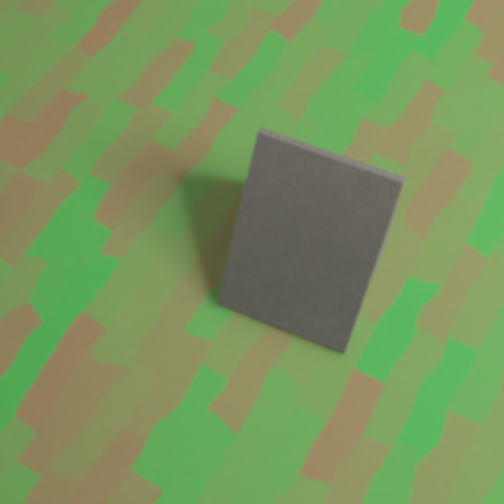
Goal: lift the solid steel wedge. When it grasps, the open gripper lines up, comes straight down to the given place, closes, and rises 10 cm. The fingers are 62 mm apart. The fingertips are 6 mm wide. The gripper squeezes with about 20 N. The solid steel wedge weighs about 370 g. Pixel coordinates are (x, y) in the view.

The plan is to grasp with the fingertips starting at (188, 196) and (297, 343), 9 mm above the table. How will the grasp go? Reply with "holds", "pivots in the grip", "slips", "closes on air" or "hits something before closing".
slips
